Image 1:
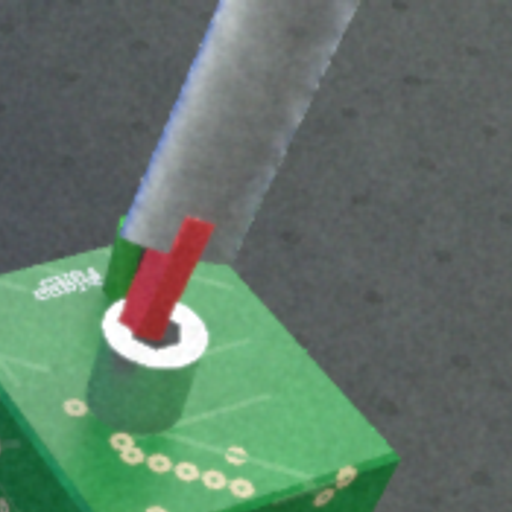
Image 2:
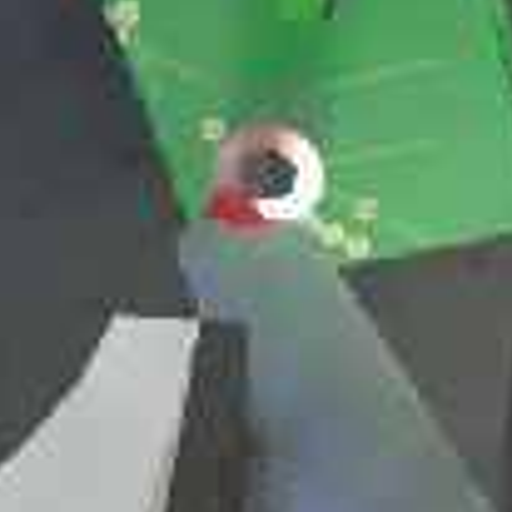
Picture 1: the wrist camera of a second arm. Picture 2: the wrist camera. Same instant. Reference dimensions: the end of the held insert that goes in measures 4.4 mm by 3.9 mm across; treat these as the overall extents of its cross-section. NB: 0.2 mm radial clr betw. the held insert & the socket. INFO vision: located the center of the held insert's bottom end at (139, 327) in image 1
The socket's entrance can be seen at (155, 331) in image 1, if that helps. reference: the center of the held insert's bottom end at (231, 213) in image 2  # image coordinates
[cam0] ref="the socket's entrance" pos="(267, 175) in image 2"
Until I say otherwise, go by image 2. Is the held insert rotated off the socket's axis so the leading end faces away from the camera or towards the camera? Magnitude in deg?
18.3 degrees away

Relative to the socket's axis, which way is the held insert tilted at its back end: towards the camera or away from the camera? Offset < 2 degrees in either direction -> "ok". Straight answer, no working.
Towards

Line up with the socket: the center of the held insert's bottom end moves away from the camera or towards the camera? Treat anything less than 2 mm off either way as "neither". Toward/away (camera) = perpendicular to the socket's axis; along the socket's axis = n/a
Towards

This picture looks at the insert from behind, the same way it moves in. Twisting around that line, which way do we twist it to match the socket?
Counterclockwise.

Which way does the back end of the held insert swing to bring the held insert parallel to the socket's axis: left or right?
Left

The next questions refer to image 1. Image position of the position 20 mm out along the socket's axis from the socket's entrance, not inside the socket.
(221, 113)

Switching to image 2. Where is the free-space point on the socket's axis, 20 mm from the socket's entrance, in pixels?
(229, 325)

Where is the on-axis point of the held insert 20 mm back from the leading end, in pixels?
(275, 299)

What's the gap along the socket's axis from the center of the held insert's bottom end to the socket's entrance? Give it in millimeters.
2 mm

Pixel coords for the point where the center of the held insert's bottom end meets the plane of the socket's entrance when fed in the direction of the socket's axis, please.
(236, 197)

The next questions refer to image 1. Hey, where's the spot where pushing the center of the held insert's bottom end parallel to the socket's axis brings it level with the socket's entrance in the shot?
(133, 350)

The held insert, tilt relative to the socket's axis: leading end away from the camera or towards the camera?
Towards

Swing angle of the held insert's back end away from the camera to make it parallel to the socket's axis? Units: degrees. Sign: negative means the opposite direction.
-20.3
